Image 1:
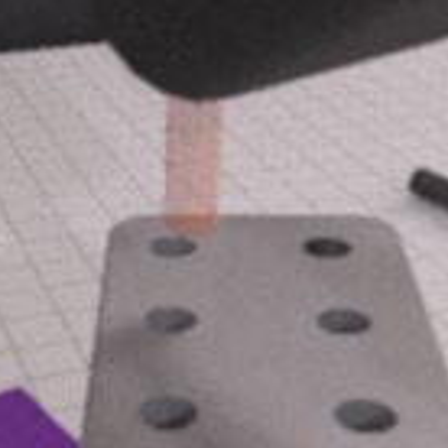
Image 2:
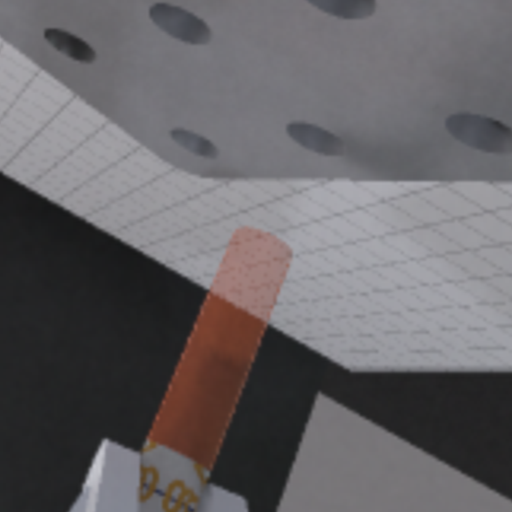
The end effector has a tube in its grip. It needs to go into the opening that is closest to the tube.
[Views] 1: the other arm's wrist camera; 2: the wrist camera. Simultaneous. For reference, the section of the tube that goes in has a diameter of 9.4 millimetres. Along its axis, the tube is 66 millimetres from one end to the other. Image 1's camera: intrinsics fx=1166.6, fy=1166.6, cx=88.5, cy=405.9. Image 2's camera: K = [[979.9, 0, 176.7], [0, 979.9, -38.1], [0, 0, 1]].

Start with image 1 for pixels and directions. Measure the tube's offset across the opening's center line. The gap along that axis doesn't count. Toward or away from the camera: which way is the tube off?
Toward the camera

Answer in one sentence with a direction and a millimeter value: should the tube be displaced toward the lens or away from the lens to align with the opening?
It should be displaced 1.7 mm away from the lens.

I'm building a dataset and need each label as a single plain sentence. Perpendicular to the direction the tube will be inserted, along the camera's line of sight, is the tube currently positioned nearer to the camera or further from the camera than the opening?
It is positioned nearer to the camera.

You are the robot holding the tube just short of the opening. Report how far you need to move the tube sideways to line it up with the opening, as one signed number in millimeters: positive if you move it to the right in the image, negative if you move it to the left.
-3.5 mm

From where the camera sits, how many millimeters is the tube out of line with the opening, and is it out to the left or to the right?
3.5 mm, to the right

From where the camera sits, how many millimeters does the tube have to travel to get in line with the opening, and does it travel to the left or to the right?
3.5 mm, to the left
